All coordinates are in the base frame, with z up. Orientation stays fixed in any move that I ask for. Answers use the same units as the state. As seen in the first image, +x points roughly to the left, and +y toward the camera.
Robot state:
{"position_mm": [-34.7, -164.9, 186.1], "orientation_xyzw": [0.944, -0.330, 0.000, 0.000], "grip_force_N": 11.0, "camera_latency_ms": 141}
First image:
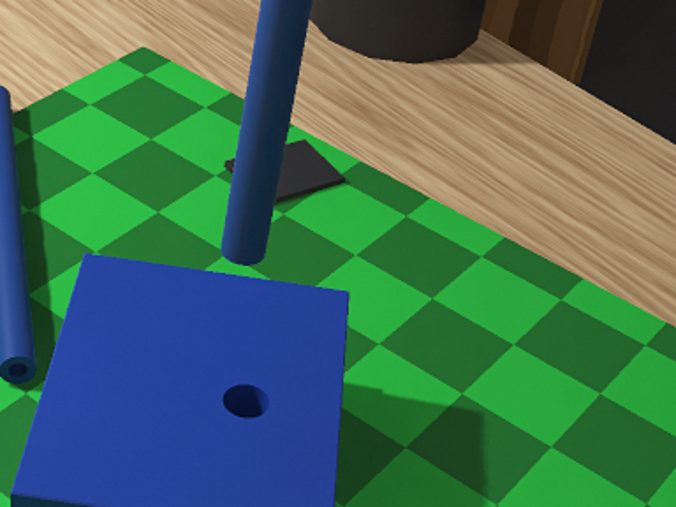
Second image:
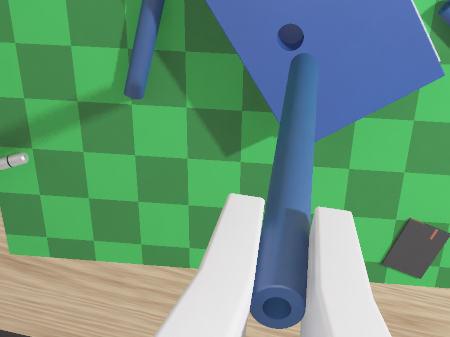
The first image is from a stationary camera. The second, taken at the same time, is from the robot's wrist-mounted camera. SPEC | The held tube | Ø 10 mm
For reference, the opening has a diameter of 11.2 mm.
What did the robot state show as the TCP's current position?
[-34.7, -164.9, 186.1]
